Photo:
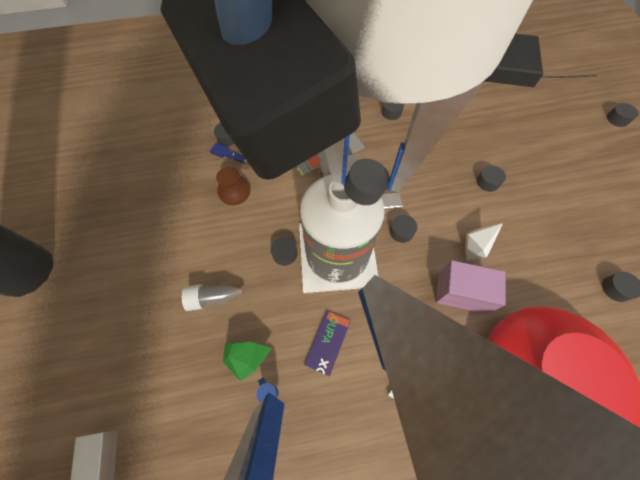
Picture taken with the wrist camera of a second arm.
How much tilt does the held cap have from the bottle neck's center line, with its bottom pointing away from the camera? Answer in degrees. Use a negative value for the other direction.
0
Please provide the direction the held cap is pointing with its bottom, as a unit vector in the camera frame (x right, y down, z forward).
[-0.19, 0.38, 0.90]
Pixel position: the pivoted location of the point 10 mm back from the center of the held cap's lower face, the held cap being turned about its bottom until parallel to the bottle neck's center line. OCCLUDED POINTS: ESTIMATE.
[364, 178]
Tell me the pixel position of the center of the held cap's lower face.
[362, 188]
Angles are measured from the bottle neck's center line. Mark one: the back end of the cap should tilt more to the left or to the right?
left
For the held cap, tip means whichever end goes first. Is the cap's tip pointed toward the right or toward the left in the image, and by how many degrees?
Toward the left, 12°
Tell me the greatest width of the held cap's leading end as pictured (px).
40 px
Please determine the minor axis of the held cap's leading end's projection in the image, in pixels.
32 px
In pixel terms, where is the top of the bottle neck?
[344, 188]
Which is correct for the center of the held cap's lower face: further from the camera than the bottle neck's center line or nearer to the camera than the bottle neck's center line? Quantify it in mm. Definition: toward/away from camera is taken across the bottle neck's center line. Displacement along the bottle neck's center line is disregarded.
Nearer, 5.0 mm
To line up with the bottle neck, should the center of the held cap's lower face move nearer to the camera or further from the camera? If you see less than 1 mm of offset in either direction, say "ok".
Further
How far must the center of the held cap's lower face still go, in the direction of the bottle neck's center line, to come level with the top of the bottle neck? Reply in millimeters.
10.9 mm
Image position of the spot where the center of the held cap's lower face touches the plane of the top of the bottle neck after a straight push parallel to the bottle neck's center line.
[361, 197]
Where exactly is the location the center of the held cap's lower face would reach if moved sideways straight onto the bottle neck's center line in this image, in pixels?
[345, 179]
